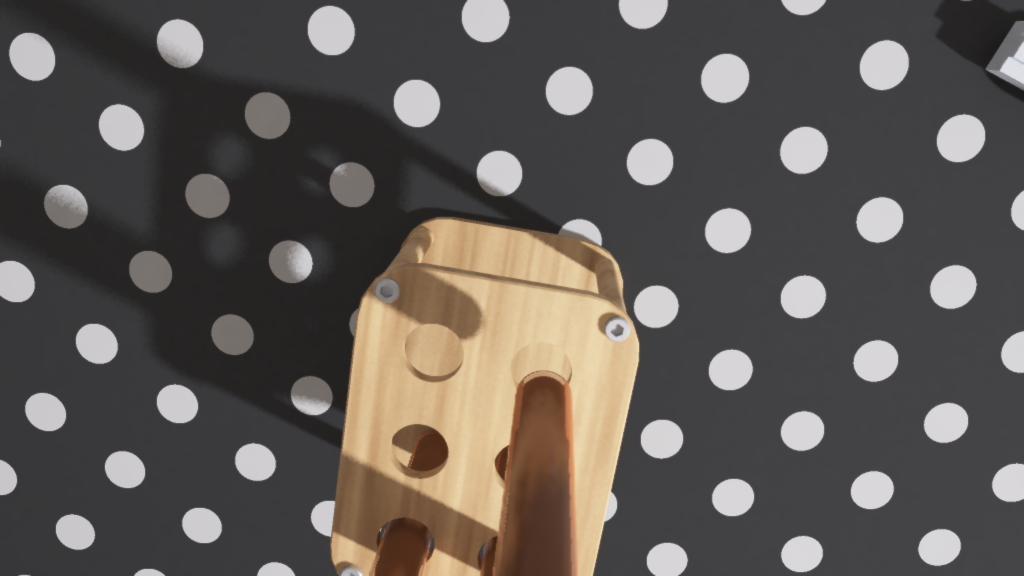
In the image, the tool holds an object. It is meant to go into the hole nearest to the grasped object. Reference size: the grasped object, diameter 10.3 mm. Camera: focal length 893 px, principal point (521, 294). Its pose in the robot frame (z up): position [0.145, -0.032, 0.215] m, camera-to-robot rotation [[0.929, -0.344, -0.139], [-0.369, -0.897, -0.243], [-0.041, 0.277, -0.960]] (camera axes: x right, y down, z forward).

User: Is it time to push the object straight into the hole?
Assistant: No. Move the object 0.08 cm to the left and 0.11 cm further from the camera. Then push it straight in.

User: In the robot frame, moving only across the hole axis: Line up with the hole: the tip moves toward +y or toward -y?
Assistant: -y

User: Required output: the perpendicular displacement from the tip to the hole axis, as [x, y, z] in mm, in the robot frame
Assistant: [-1.2, -0.7, 0.0]

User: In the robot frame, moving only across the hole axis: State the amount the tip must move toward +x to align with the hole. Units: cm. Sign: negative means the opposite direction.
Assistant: -0.12
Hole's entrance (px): (540, 371)
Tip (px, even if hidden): (543, 394)
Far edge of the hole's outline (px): (539, 400)
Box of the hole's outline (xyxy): [509, 342, 572, 400]
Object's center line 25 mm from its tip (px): (541, 457)
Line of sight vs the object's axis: 23 degrees
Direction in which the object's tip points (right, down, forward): [0.04, -0.28, 0.96]
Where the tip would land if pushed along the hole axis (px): (545, 366)
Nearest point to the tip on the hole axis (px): (539, 400)
